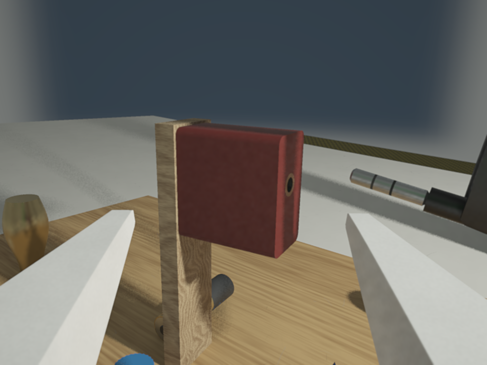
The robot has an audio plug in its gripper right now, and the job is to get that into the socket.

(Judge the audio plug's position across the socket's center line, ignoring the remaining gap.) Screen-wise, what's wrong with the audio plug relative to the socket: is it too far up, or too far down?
It's too far up on the screen.
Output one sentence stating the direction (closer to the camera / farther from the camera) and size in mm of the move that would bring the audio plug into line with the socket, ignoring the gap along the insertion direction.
Move it 2.2 mm farther from the camera.
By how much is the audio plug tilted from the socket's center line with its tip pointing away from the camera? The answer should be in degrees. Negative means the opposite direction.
0
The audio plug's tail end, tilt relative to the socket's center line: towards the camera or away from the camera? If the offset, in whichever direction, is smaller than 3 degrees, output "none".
none
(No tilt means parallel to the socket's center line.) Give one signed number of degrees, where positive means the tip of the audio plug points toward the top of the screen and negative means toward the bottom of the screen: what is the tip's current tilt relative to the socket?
11
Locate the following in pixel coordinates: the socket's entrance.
(289, 184)
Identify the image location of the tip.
(351, 174)
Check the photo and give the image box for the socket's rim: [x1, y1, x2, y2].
[286, 177, 292, 192]
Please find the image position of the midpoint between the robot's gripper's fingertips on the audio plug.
(484, 227)
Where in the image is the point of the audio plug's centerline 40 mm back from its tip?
(455, 208)
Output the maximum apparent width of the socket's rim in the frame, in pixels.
16 px
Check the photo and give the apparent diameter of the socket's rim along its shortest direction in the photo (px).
5 px
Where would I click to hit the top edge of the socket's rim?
(290, 177)
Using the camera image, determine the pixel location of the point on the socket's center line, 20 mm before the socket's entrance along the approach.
(333, 191)
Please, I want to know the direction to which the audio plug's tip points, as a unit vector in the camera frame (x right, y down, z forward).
[-0.84, -0.32, 0.44]
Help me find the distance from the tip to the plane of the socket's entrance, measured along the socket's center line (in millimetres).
27.0 mm
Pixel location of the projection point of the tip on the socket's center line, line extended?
(349, 193)
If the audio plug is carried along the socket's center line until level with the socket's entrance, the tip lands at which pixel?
(290, 166)
